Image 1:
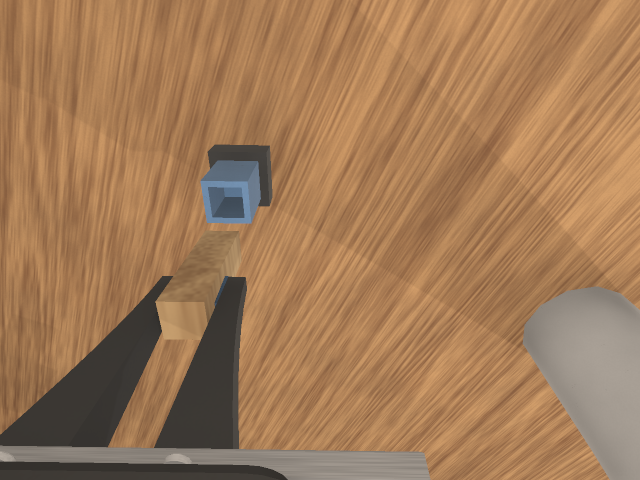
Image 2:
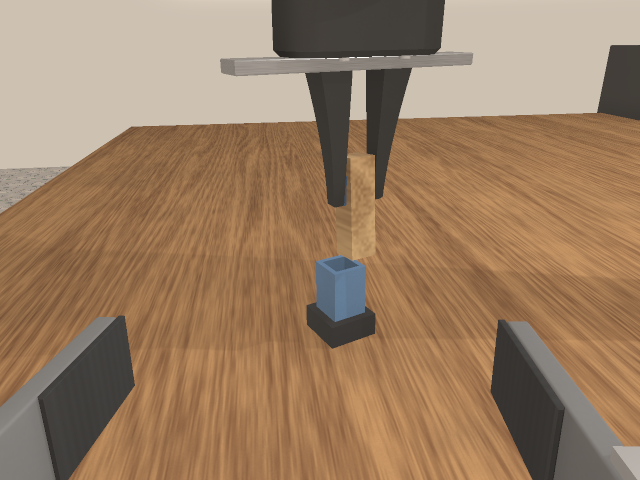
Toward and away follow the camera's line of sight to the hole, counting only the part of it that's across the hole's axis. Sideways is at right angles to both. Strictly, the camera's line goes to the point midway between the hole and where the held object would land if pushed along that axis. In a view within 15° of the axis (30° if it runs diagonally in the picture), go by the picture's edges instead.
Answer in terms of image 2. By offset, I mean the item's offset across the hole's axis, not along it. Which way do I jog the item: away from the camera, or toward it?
away

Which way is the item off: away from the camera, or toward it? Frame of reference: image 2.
toward

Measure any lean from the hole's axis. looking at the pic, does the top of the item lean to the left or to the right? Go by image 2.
left

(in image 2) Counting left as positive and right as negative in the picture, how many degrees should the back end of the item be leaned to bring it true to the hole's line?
-1.9°

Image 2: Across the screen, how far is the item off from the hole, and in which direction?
8.7 mm to the right

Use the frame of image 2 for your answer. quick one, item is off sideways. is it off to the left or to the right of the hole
to the right

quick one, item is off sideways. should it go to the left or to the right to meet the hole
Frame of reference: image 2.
to the left

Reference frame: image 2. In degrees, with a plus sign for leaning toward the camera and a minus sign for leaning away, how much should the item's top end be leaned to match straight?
+3.8°

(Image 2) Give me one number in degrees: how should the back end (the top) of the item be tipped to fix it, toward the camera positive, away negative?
+3.8°

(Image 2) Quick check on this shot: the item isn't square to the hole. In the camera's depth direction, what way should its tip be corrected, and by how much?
Away from the camera, 3.8°
